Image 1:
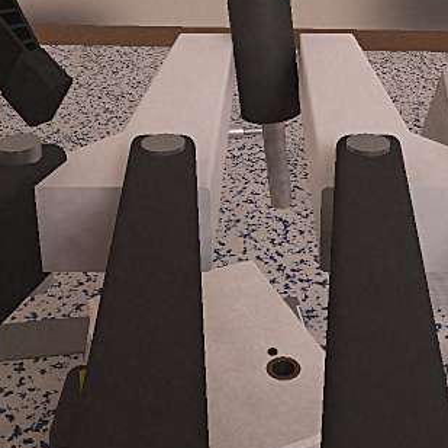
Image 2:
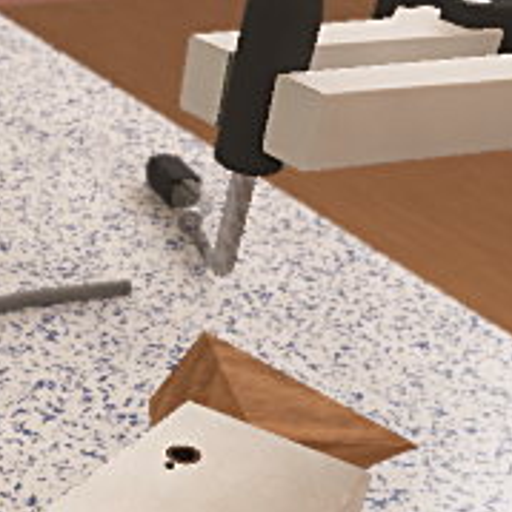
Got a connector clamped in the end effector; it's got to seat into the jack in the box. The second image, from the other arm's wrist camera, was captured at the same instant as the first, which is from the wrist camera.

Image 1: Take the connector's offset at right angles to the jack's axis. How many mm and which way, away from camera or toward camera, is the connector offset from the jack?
1.3 mm toward the camera.
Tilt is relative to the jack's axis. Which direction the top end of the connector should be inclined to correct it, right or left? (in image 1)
It should be inclined to the right.
